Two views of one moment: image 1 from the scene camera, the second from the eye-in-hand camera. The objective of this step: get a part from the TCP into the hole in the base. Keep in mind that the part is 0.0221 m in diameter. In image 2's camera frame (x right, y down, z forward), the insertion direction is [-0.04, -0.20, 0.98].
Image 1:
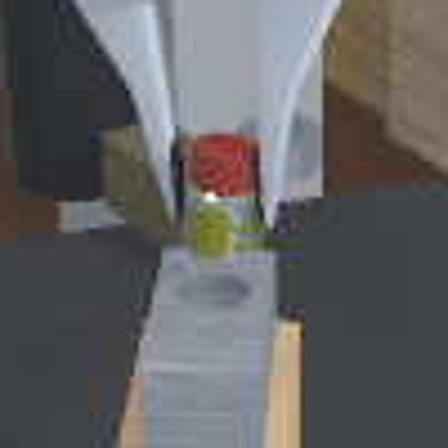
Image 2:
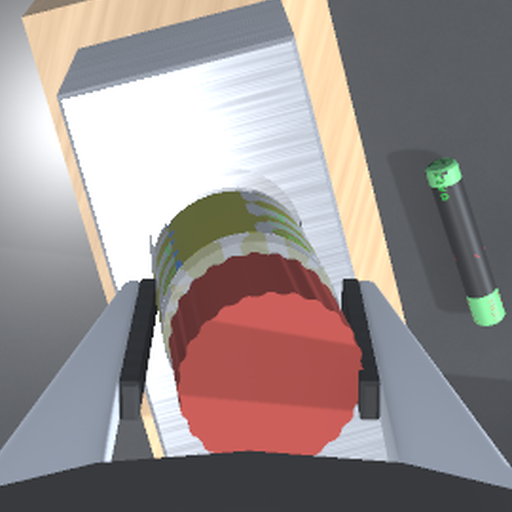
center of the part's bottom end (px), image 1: [215, 253]
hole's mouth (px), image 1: [213, 291]
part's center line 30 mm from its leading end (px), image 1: [224, 167]
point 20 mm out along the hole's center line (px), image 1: [212, 235]
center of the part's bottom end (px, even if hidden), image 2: [228, 257]
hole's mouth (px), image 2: [226, 241]
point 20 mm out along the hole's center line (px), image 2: [229, 298]
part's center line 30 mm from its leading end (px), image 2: [261, 352]
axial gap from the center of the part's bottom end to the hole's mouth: 12.4 mm
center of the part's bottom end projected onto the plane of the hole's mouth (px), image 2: [226, 224]
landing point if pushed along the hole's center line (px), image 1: [216, 287]

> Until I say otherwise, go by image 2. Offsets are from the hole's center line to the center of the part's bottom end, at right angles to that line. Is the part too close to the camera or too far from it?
Too close

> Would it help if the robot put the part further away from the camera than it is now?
Yes

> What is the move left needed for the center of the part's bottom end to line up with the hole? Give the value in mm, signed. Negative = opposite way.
0.2

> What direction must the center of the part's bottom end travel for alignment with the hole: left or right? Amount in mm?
left, 0.2 mm

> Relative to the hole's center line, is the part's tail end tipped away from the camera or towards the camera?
towards

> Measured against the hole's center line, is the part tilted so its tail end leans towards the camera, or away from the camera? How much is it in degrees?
towards, 2°
